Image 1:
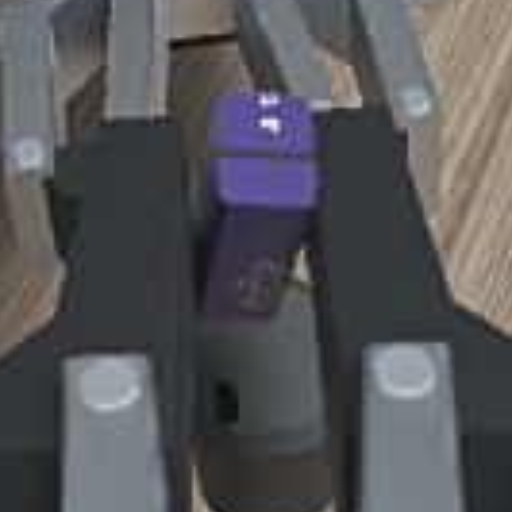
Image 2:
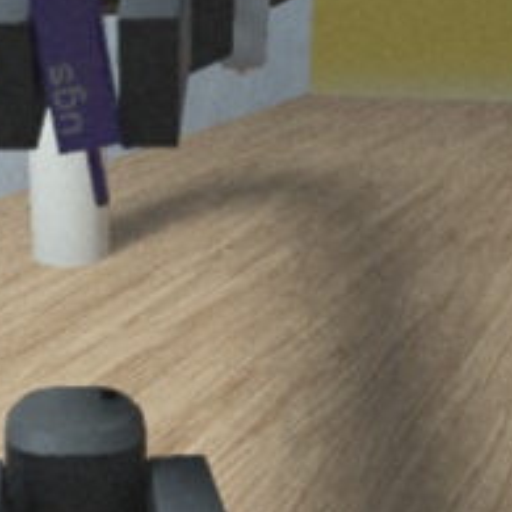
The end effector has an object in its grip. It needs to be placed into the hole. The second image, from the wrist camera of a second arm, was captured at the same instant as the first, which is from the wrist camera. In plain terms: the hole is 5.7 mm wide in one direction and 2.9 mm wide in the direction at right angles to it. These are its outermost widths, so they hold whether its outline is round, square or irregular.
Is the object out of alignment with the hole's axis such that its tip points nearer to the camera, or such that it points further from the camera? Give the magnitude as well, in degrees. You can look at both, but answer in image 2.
0°
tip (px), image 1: (222, 304)
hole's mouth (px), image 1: (226, 402)
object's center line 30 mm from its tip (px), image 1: (263, 157)
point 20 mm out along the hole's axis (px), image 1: (220, 333)
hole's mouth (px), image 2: (109, 394)
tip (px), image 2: (103, 204)
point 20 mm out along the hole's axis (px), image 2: (107, 268)
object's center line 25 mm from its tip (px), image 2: (71, 35)
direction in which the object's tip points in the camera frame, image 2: [0.19, 0.96, 0.22]
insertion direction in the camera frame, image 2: [0.03, 0.97, 0.23]
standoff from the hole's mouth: 29.6 mm
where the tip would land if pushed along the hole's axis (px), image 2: (105, 391)
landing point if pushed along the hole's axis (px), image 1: (231, 411)

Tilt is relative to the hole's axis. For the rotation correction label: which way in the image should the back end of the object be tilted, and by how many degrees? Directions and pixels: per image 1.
Left, 10°

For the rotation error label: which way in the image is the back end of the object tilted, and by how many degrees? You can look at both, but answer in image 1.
Right, 10°
